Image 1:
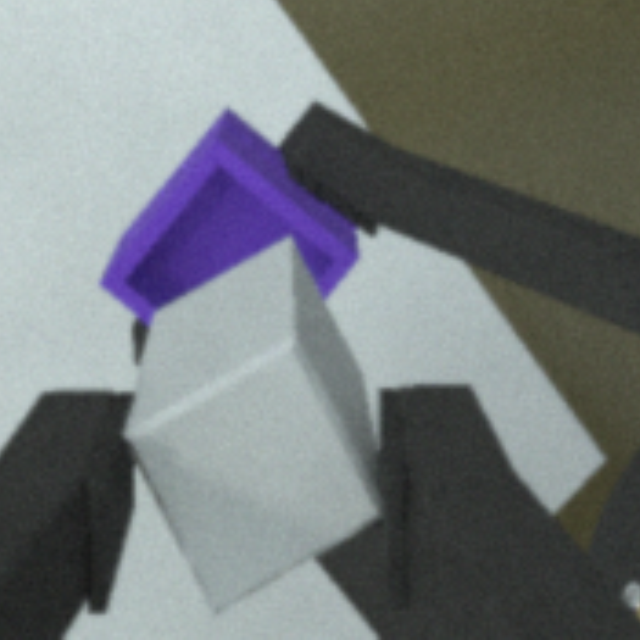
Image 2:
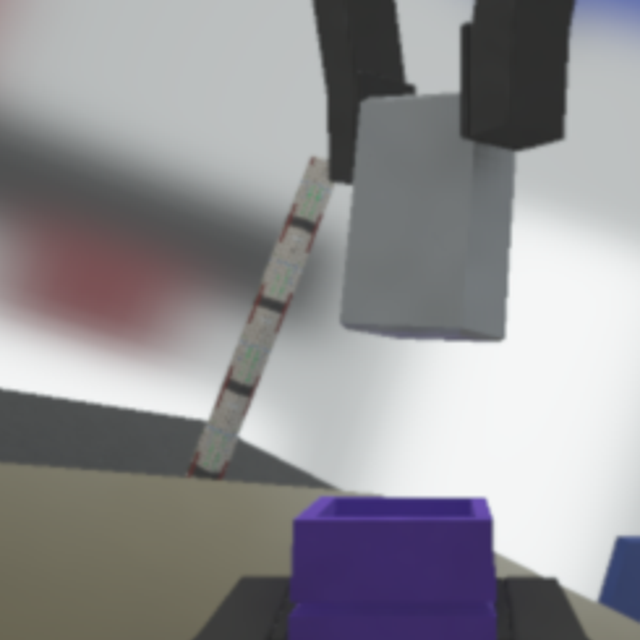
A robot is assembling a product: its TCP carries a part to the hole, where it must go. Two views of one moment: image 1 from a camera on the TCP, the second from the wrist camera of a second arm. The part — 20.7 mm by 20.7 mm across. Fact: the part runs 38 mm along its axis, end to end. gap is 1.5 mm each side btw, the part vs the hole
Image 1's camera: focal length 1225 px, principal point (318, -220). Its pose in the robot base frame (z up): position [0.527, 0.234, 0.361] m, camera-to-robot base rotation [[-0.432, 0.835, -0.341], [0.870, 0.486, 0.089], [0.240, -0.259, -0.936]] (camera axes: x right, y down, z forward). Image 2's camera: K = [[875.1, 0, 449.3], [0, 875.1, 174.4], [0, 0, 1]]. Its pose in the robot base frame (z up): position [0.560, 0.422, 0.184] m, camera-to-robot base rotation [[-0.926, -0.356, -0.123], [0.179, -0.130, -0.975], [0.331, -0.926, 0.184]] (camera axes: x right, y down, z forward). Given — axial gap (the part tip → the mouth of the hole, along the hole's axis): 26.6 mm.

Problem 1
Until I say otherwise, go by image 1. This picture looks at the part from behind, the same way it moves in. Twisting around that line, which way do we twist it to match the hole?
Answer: Counterclockwise.
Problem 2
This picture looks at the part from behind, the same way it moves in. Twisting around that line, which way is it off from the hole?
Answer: Clockwise.
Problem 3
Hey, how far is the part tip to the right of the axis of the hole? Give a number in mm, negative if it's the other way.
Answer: +5.9
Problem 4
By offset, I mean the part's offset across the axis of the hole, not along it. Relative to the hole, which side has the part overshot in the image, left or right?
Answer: Right
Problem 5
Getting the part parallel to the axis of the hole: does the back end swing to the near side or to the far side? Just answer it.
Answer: far side
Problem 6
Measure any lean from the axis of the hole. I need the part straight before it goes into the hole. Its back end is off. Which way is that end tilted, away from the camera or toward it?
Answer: Toward the camera.
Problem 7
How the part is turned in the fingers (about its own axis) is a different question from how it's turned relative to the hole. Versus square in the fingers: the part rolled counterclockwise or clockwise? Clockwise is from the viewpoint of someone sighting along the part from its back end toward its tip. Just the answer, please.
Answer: counterclockwise
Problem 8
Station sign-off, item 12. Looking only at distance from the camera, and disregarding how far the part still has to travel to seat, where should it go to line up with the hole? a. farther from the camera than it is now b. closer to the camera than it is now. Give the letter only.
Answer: a
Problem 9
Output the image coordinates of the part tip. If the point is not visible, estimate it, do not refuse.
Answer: (259, 341)
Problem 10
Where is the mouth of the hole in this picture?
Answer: (229, 271)
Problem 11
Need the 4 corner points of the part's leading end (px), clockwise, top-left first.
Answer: (164, 313), (287, 243), (353, 369), (230, 440)
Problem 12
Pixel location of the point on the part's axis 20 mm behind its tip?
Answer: (257, 403)
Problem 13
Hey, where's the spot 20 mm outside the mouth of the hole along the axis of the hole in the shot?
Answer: (218, 324)
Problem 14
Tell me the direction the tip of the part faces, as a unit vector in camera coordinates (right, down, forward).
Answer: [-0.04, 0.09, 1.00]
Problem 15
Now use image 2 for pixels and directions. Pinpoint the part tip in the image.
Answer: (425, 337)
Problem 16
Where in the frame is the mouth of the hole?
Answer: (399, 506)
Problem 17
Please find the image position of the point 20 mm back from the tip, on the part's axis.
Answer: (434, 216)
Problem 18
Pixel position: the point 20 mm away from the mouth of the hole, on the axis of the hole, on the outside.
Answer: (401, 378)
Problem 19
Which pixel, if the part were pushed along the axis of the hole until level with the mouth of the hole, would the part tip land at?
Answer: (424, 510)
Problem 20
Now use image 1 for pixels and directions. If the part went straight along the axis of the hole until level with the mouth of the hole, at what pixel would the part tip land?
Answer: (267, 268)
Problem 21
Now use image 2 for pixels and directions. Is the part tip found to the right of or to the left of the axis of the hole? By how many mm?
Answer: right, 3.9 mm
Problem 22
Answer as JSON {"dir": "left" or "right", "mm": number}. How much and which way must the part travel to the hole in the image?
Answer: {"dir": "left", "mm": 3.9}
